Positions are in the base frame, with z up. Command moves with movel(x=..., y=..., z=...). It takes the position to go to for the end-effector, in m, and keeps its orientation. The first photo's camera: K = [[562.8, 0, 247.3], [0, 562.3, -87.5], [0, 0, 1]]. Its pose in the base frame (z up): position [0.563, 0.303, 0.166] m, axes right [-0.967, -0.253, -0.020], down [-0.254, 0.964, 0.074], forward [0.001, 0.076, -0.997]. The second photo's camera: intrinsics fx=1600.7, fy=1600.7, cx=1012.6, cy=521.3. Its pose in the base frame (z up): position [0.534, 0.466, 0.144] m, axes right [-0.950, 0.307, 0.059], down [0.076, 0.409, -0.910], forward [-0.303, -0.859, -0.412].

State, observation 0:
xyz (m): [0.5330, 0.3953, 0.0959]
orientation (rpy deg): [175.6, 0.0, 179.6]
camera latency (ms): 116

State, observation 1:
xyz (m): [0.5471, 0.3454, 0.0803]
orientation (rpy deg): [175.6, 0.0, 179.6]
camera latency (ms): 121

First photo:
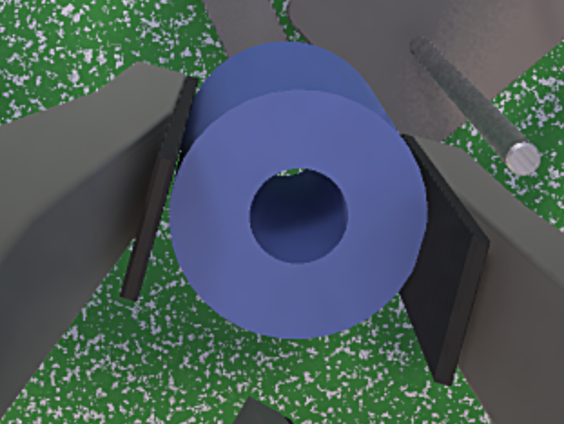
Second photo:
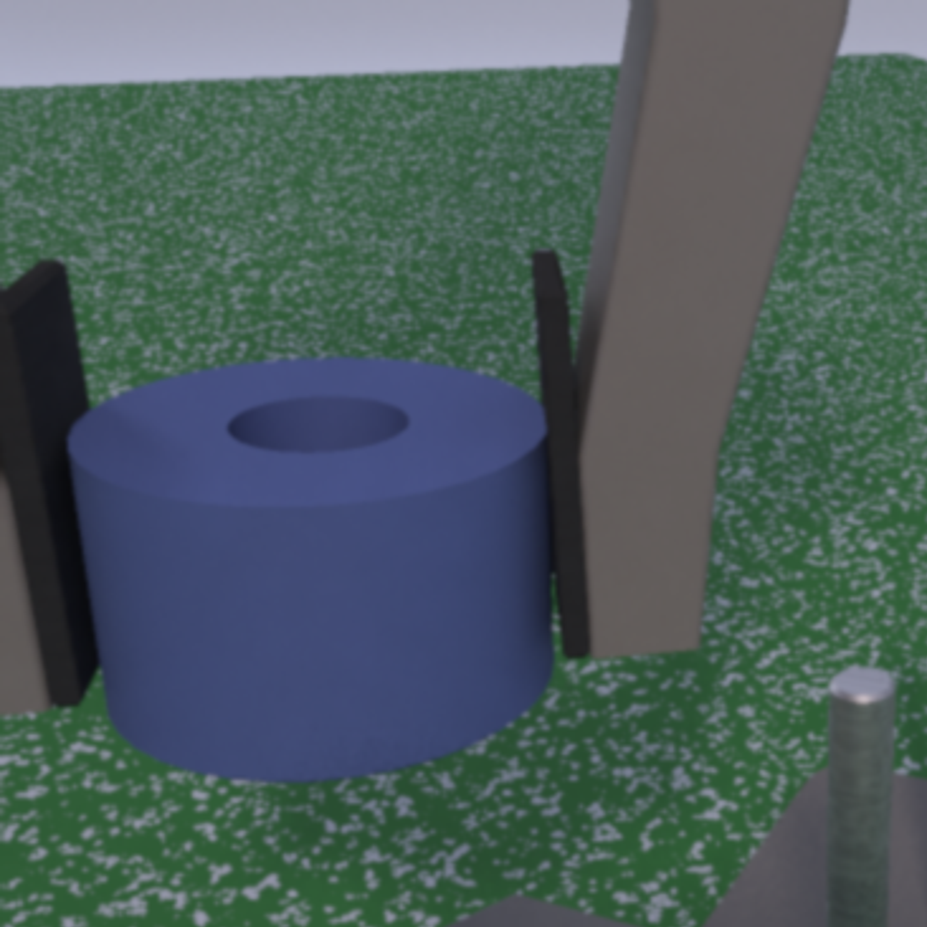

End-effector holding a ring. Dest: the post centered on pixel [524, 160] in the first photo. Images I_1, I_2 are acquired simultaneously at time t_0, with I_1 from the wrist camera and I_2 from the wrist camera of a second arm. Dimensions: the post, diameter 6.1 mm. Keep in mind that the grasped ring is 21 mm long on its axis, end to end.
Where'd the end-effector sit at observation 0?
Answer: [0.5330, 0.3953, 0.0959]
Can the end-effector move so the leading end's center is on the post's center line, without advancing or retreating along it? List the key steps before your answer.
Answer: Now at [0.5471, 0.3454, 0.0803]
Move by [-0.0437, -0.0037, 0.0000]
x: 0.5471 - 0.0437 = 0.5034
y: 0.3454 - 0.0037 = 0.3417
z: 0.0803 + 0.0000 = 0.0803
Final answer: movel(x=0.5034, y=0.3417, z=0.0803)
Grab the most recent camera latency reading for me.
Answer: 121 ms
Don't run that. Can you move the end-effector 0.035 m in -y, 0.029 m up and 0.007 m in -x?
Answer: movel(x=0.5401, y=0.3104, z=0.1093)
